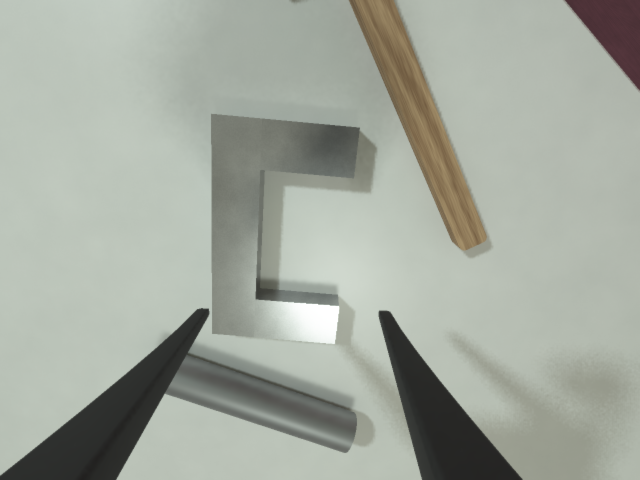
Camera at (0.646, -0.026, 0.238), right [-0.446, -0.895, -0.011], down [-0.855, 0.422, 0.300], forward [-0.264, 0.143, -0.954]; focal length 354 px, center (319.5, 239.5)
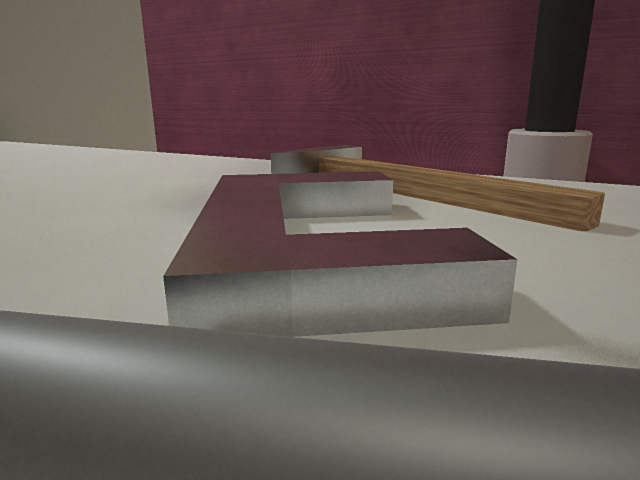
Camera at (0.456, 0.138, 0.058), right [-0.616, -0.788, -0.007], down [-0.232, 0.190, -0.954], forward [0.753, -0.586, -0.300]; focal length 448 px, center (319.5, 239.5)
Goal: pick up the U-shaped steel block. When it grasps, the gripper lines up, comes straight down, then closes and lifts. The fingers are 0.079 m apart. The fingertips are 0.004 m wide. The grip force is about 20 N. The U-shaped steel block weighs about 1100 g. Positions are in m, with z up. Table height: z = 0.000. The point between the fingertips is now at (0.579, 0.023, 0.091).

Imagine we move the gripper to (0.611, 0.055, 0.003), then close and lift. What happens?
It's held firmly, and lifts cleanly.
